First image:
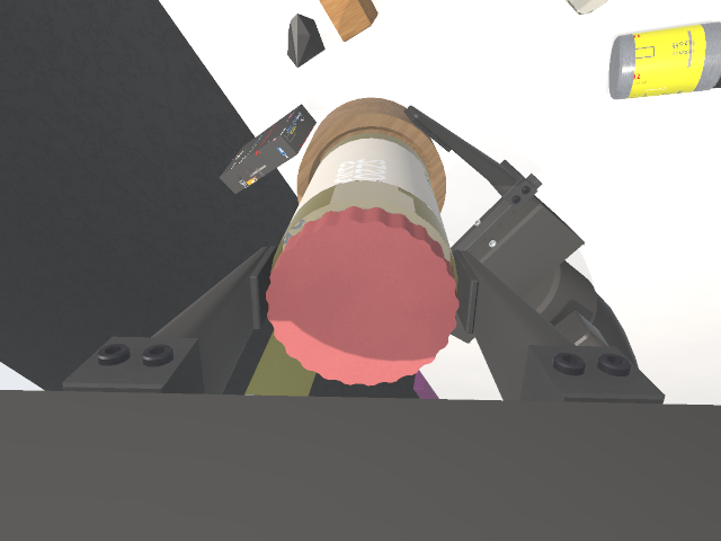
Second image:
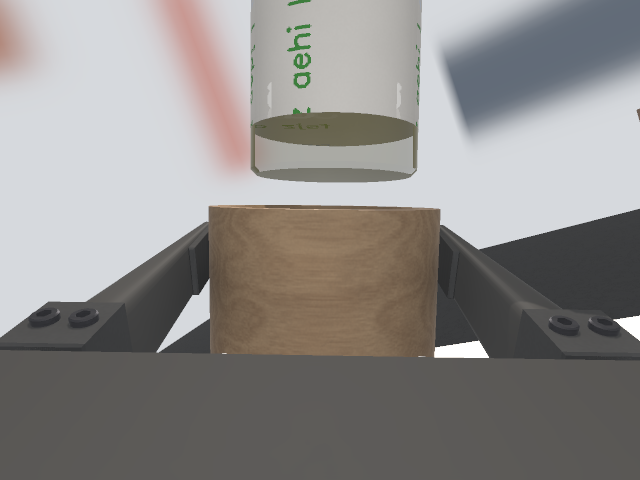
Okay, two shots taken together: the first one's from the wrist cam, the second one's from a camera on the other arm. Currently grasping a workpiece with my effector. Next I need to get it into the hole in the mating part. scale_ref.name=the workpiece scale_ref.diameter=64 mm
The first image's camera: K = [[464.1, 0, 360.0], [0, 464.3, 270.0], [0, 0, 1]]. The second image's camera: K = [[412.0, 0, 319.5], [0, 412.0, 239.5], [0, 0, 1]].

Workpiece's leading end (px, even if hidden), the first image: [371, 190]
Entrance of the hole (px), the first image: [371, 191]
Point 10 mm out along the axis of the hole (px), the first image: [371, 197]
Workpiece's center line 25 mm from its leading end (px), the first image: [370, 205]
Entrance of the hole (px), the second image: [324, 206]
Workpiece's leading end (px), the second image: [333, 176]
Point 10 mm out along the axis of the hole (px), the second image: [324, 180]
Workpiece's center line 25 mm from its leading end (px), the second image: [334, 111]
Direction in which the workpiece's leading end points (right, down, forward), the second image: [-0.01, 1.00, 0.06]
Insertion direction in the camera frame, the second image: [-0.01, 1.00, 0.10]
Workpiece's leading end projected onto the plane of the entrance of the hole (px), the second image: [332, 206]
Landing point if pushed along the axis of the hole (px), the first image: [371, 184]
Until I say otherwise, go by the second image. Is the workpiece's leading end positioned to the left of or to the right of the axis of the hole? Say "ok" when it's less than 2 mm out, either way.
Right
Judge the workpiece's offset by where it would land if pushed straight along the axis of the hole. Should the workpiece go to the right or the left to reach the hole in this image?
The left
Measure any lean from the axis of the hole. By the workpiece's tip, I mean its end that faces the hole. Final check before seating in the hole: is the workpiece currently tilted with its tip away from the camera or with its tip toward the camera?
It is tilted with its tip 2° toward the camera.
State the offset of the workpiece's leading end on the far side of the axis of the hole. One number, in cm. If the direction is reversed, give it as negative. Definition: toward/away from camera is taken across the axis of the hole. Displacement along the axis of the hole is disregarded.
+0.27
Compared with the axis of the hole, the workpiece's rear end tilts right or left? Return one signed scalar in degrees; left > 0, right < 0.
0
